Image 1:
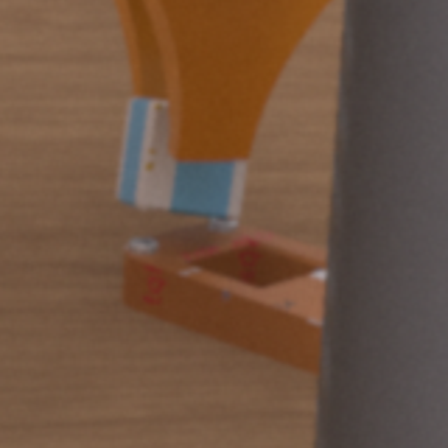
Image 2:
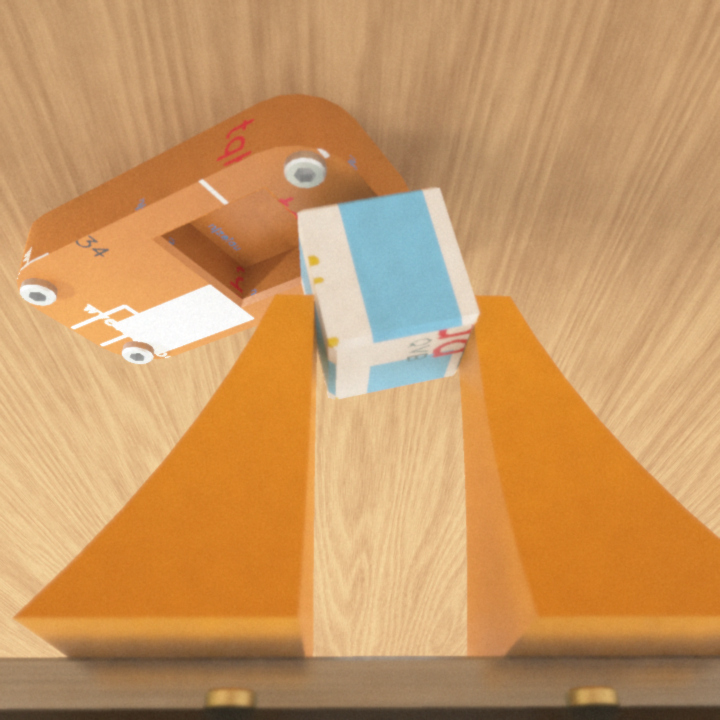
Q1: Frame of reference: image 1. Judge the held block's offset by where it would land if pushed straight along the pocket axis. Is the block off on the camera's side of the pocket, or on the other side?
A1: the other side
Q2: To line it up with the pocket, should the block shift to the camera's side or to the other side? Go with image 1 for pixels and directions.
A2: the camera's side
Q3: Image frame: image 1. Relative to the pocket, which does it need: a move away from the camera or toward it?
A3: toward
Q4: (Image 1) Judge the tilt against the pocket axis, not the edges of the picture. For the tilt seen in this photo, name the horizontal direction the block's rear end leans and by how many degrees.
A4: Right, 4°
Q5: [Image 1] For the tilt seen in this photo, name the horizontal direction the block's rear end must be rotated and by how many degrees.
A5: Left, 4°
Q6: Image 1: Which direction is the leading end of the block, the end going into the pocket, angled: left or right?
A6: left
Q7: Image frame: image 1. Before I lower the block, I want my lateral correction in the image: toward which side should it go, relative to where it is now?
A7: The right.
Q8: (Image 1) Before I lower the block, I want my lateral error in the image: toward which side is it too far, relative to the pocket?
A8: The left.
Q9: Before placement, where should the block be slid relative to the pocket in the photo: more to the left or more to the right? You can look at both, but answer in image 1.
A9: It should be slid more to the right.
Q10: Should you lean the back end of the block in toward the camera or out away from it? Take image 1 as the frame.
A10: toward
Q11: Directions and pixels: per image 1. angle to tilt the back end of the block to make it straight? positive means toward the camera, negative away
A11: +15°
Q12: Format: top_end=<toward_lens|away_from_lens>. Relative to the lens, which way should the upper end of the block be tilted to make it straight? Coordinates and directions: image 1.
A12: top_end=toward_lens
